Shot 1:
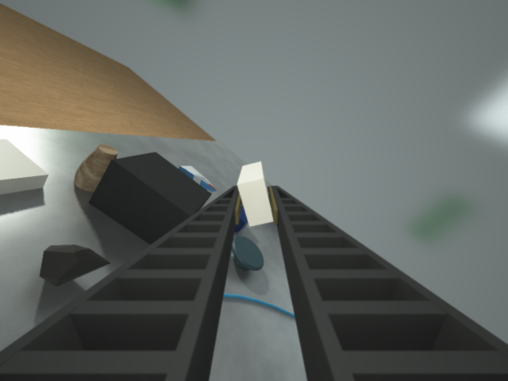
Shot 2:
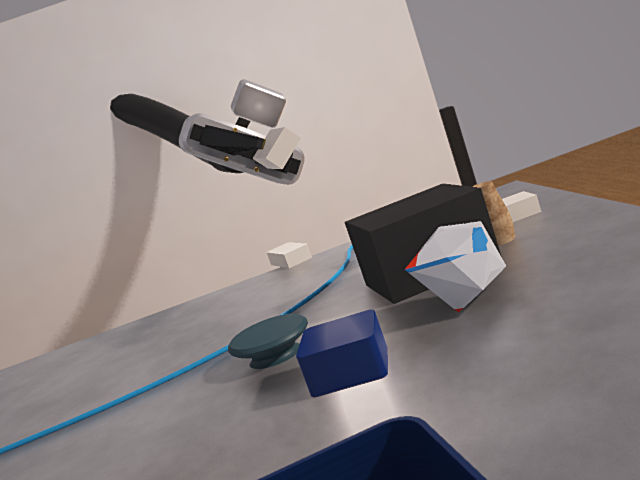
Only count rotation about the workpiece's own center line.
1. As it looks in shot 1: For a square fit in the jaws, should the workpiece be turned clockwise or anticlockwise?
Clockwise

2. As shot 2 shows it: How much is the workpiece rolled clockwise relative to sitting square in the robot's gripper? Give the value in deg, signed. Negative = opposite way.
14.0
